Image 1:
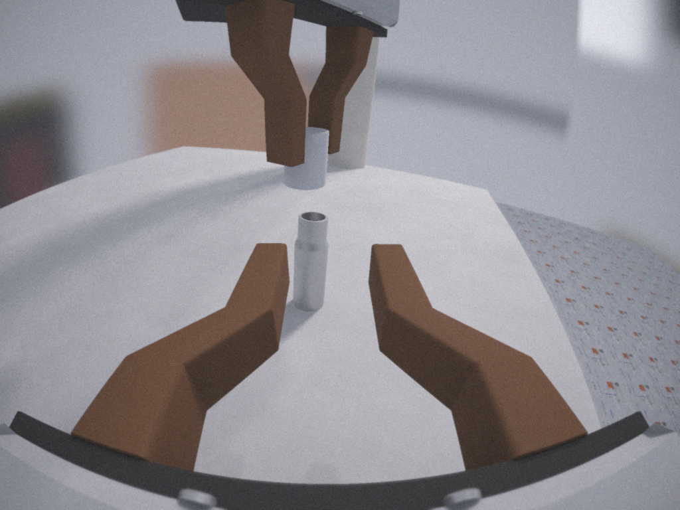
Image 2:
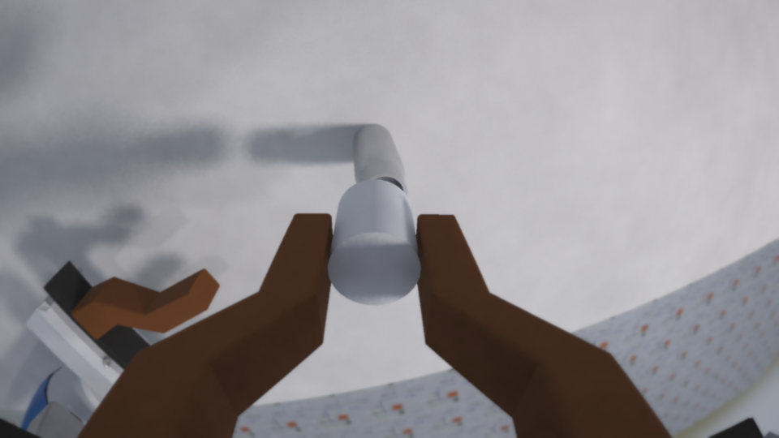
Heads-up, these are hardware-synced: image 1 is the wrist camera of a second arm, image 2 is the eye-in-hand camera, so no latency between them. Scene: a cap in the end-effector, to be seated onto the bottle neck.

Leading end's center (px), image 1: [304, 182]
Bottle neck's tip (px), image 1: [313, 216]
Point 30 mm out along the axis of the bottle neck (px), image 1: [317, 162]
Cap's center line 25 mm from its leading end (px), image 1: [306, 135]
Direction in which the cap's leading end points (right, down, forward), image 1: [-0.07, 0.84, 0.53]
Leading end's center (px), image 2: [374, 212]
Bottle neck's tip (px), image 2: [384, 194]
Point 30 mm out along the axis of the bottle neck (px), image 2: [395, 241]
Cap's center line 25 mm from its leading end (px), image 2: [374, 264]
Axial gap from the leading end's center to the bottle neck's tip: 19.2 mm
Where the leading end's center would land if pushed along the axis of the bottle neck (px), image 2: [370, 185]
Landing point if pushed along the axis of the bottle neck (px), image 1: [302, 217]

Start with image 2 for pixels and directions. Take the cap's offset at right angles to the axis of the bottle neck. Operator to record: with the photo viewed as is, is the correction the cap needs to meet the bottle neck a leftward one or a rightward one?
Rightward

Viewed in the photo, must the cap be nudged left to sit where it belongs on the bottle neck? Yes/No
No

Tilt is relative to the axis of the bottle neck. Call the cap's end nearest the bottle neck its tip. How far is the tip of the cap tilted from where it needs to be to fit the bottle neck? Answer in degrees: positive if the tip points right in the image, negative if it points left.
+5°

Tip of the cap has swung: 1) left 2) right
2

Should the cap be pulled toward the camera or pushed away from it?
pushed

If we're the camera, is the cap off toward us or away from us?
toward us

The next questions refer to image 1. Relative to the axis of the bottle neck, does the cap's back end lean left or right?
Left

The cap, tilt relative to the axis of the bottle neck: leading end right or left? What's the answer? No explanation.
Right

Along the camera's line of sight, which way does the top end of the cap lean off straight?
Toward the camera
